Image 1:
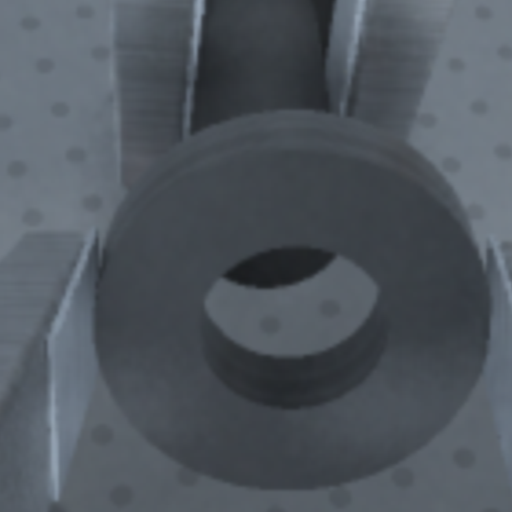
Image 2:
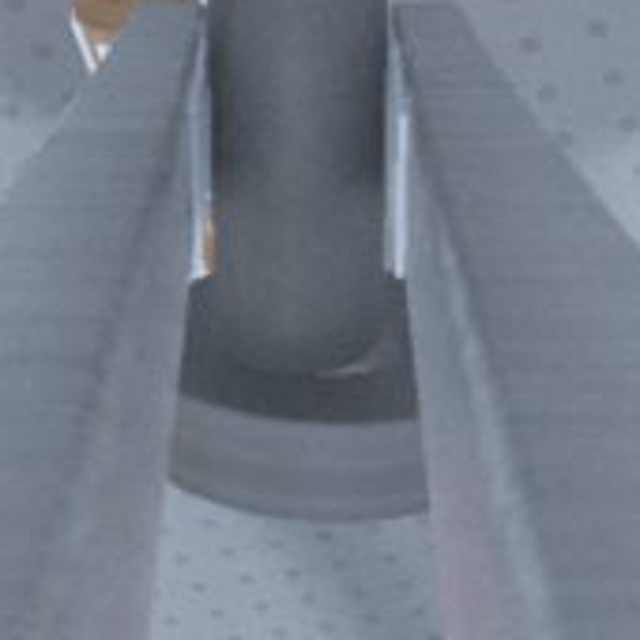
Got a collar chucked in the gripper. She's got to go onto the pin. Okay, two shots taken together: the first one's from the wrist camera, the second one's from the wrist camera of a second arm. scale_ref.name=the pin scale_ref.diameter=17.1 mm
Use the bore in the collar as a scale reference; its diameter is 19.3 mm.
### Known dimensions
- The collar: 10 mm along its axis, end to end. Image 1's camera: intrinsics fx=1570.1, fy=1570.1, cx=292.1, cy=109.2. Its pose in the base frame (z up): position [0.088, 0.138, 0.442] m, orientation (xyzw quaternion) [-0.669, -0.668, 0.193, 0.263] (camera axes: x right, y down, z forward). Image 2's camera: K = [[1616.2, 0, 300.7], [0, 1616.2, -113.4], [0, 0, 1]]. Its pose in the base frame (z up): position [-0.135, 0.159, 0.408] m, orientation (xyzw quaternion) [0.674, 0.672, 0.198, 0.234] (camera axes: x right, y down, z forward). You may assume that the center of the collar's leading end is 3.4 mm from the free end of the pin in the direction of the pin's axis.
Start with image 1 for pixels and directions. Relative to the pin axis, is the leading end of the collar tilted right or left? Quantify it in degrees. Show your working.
Leading end at (290, 280)
10 mm back along its center line: (294, 331)
If it were straight, that would be at (296, 342)
The difference has a component of 1.2 px left
At about 9.88 px/mm, that's 1.2 / 9.88 = 0.1 mm
Its tail end leans asin(0.1 / 10) = 1° that way, so its leading end points right
Final answer: right, 1°
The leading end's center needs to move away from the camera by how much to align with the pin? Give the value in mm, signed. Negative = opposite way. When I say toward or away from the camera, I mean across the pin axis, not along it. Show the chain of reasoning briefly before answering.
Image 1: leading end at (290, 280), pin at (269, 225)
Image 2: leading end at (323, 333), pin at (298, 327)
Let g be the gap along the axis, d the offset away from image 1's camera, and s the offset to the right in image 1
s ≈ 1.7 mm
In image 1 it looks 6.0 mm out along the axis: 0.6 g + 0.8 d - 0.01 s = 6.0
In image 2 it looks 0.6 mm out along the axis: 0.86 g - 0.5 d + 0.1 s = 0.6
Solving: g = 3.4 mm, d = 5.0 mm
Final answer: -5.0
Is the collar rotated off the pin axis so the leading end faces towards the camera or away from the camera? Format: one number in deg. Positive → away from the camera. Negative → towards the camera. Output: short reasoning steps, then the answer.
Leading end at (290, 280)
10 mm back along its center line: (294, 331)
If it were straight, that would be at (296, 342)
The difference has a component of 10.2 px towards the camera
At about 7.57 px/mm, that's 10.2 / 7.57 = 1.3 mm
Its tail end leans asin(1.3 / 10) = 7° that way, so its leading end points away from the camera
Final answer: 7
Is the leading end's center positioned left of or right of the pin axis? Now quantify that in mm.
right, 1.7 mm
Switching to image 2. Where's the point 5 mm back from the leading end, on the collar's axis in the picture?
(321, 379)
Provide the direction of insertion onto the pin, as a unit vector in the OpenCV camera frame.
[0.00, -0.96, -0.26]
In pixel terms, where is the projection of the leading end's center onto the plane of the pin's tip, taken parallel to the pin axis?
(323, 304)
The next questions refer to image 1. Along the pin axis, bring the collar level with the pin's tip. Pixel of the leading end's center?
(288, 261)
